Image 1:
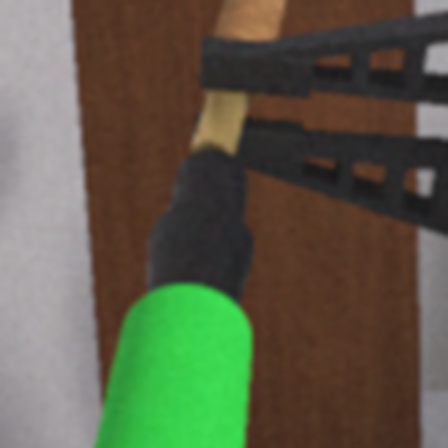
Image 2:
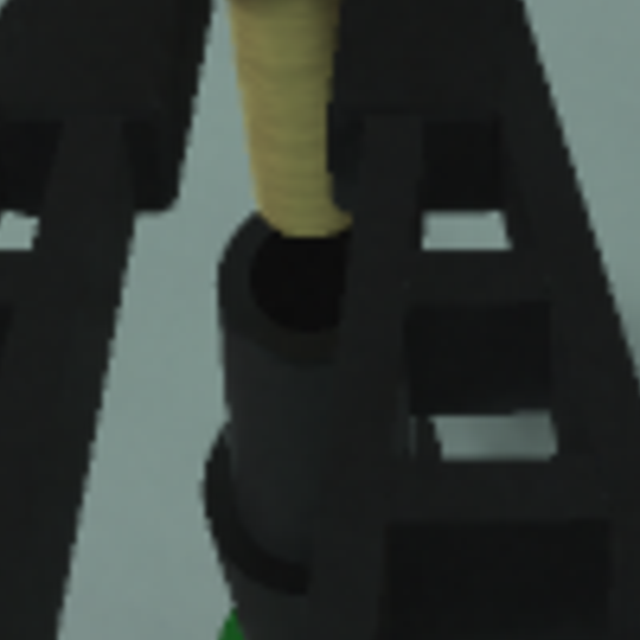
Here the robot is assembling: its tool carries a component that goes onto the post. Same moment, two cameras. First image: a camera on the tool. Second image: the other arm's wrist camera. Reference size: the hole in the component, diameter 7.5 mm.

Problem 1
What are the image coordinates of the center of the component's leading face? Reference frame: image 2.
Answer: x=315, y=271
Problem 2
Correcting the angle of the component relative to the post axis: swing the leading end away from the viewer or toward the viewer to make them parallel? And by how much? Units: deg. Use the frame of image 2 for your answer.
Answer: toward, 3°
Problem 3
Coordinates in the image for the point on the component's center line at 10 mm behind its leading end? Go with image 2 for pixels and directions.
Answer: x=319, y=367
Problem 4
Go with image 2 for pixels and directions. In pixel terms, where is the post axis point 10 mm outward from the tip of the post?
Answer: x=326, y=274
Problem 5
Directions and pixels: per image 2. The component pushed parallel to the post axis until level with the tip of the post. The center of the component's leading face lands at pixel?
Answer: x=307, y=201
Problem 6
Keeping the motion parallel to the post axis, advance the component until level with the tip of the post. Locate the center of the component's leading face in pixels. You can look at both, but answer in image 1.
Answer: x=218, y=159
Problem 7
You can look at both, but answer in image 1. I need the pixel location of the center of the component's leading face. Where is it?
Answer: x=212, y=180
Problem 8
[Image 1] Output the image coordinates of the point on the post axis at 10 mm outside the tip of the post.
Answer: x=202, y=188
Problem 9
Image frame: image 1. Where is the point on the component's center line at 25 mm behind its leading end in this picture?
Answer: x=200, y=257
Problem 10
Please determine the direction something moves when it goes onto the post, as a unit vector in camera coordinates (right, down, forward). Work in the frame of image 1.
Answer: [0.01, -0.52, 0.86]
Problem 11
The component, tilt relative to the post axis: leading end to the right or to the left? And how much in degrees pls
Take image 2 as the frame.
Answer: right, 3°
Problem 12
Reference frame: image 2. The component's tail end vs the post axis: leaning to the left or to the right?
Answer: left
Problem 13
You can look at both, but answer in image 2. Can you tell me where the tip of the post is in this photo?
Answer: x=316, y=180
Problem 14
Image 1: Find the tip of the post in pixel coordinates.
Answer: x=210, y=160
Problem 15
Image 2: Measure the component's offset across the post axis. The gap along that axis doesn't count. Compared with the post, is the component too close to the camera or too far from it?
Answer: Too close
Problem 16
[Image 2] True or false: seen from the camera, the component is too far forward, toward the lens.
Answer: True
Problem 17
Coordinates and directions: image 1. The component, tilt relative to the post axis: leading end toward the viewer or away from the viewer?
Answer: away
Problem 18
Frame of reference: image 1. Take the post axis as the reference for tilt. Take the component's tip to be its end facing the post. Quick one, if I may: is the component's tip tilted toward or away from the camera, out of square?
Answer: Away
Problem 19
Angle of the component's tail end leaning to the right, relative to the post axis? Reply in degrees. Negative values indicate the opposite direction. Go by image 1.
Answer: 3
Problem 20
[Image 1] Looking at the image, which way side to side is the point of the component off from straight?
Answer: Left
